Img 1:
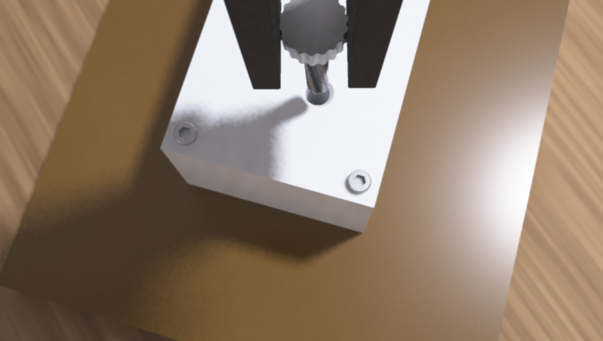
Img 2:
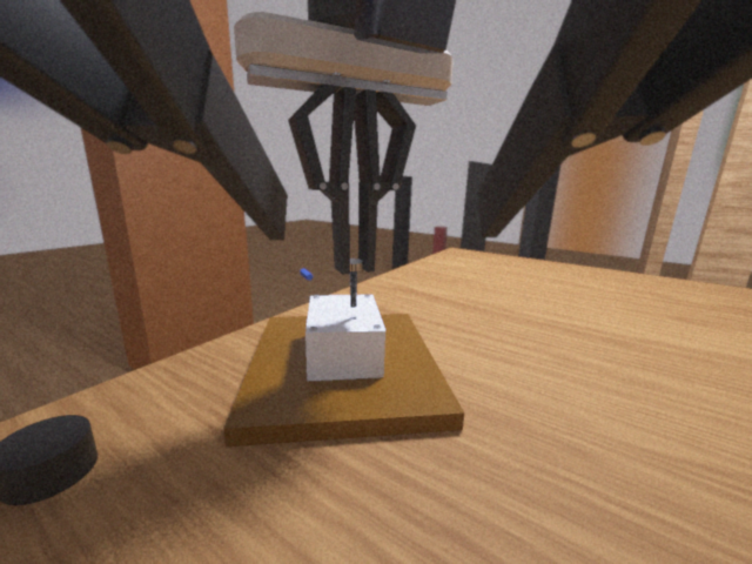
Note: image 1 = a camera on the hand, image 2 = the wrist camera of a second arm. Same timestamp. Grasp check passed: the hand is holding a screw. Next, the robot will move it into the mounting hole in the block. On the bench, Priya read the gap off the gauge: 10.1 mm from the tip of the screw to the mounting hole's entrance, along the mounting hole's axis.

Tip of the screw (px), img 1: (318,83)
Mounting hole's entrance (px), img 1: (317,92)
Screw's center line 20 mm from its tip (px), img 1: (315,55)
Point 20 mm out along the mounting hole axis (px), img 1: (317,62)
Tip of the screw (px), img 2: (353,306)
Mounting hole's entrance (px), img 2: (352,317)
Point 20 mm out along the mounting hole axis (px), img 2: (352,294)
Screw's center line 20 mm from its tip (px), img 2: (353,283)
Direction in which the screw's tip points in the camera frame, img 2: [-0.02, 0.93, 0.35]
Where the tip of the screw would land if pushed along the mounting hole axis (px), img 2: (353,318)
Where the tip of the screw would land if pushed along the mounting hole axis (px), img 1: (317,97)
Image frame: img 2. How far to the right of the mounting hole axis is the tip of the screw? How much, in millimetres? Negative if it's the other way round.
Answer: 0.6
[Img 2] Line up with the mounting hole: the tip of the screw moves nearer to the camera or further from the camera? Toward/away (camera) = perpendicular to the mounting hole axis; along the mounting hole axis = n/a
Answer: Further
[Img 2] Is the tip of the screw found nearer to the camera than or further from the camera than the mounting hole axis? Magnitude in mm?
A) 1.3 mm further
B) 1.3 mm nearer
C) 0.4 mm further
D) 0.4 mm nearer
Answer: B
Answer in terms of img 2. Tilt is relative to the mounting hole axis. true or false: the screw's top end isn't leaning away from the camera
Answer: true
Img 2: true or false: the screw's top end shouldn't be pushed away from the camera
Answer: false
